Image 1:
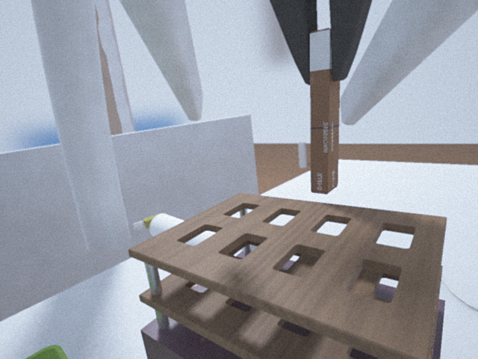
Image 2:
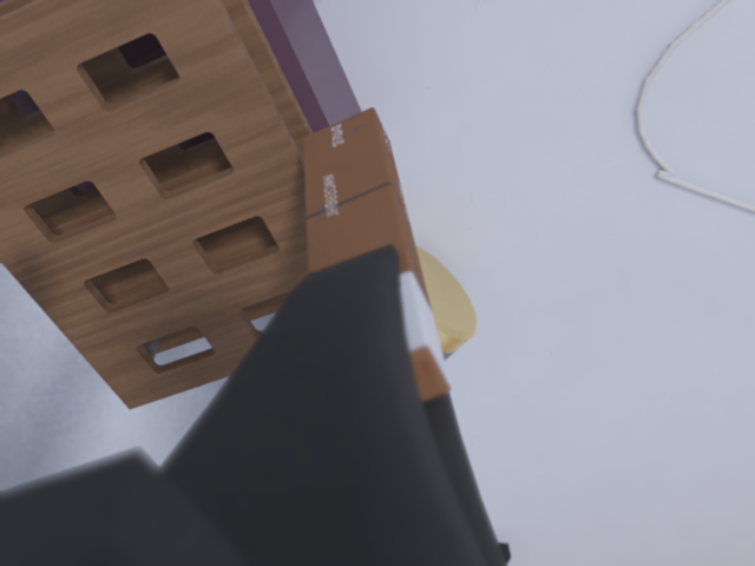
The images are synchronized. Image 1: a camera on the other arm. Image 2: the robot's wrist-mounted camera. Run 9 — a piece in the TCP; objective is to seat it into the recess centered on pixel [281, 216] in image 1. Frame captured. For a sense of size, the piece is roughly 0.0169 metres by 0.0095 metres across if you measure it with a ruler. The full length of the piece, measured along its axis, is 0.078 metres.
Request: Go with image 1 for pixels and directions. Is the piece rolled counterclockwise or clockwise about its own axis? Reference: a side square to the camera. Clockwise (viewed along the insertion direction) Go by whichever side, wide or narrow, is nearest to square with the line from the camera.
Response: clockwise
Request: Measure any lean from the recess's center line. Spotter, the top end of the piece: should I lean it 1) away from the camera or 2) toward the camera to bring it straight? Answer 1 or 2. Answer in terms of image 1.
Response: 2
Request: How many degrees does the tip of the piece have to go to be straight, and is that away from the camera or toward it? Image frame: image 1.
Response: 2°, away from the camera
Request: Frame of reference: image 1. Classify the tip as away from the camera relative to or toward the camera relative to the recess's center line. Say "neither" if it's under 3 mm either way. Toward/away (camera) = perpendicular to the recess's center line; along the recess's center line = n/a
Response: away
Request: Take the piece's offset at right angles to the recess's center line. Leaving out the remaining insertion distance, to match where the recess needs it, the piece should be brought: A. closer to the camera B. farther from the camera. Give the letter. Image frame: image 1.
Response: A
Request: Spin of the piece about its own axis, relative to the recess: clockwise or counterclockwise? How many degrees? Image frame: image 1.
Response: 1° counterclockwise
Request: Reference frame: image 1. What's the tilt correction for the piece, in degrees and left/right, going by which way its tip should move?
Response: 2° right
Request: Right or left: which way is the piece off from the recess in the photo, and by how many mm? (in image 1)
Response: Right, 21.4 mm
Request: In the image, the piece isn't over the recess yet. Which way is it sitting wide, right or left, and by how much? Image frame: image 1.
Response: Right, 21.4 mm
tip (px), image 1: [324, 190]
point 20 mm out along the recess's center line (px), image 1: [278, 174]
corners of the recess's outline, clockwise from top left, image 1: [260, 221], [280, 207], [301, 210], [283, 225]
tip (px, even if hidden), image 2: [346, 138]
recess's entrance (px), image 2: [186, 166]
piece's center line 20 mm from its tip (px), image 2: [353, 183]
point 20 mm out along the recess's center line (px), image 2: [170, 212]
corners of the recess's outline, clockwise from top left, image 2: [136, 160], [210, 130], [235, 172], [163, 200]
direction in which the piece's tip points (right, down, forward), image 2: [-0.10, -0.60, 0.80]
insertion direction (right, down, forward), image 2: [-0.05, -0.60, 0.80]
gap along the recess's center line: 2.3 mm
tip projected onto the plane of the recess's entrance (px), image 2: [346, 134]
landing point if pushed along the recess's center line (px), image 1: [324, 194]
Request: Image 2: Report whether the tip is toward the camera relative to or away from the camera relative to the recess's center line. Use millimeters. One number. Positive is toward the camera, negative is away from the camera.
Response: +15.1
